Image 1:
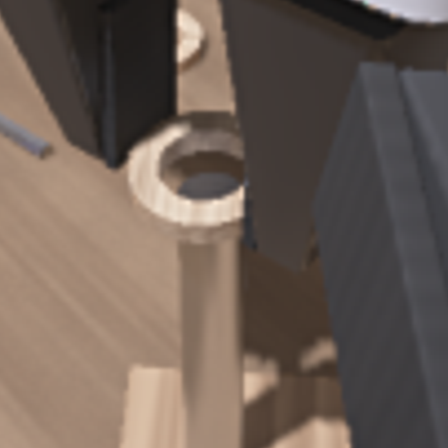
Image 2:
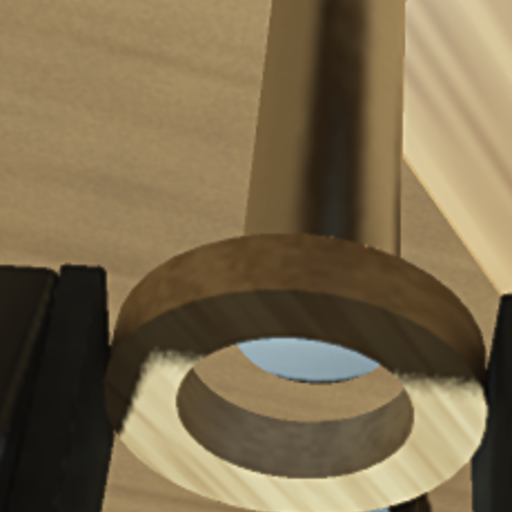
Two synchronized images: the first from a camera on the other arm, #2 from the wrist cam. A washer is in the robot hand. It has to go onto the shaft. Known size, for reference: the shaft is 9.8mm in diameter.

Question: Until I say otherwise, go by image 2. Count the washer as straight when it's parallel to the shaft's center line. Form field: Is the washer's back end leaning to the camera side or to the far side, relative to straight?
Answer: The back end leans 3.7° to the far side.

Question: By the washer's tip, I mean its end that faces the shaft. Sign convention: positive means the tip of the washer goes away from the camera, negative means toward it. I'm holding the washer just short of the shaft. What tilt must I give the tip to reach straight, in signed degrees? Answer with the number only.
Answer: 3.7
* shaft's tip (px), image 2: (315, 329)
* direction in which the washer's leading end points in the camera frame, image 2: [0.02, -0.75, 0.66]
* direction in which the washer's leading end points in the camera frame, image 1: [0.11, 0.75, 0.65]

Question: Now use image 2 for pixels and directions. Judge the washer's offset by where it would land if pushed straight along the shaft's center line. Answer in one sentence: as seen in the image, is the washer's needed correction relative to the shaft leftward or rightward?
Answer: Its needed correction is rightward.
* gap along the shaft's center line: 2 mm
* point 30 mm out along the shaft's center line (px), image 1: (210, 32)
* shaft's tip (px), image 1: (211, 197)
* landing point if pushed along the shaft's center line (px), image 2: (303, 329)

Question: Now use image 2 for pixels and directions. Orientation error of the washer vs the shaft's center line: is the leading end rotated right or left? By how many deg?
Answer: right, 1.2°
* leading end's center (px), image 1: (207, 185)
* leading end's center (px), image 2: (301, 354)
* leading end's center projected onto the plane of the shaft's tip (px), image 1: (207, 195)
